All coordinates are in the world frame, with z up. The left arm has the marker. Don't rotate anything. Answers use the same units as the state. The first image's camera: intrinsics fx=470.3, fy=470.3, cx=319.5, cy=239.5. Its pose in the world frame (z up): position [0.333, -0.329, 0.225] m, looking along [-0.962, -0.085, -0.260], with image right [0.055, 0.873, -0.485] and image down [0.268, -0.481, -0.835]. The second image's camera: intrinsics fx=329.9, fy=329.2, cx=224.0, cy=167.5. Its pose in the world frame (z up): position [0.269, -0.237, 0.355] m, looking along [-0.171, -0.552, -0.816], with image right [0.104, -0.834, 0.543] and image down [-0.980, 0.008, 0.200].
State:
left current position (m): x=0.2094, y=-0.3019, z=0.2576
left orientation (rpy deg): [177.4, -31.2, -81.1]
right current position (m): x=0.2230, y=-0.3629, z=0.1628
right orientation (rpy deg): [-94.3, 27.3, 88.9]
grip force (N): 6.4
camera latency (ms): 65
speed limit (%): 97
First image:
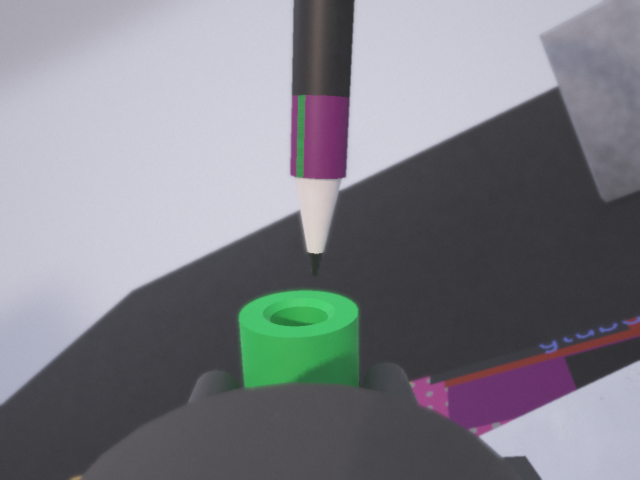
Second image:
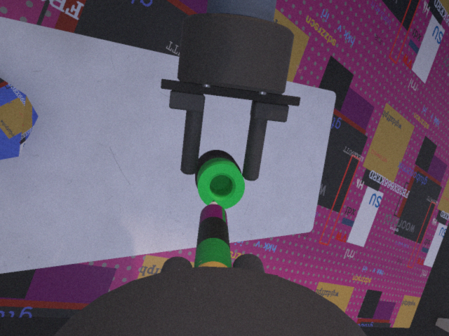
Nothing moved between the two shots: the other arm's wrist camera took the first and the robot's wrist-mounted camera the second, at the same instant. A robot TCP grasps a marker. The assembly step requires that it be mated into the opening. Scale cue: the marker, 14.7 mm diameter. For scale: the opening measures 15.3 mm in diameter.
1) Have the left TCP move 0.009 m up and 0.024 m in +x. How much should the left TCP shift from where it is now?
x=0.0240, y=0.0000, z=0.0090
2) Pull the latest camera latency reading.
65 ms
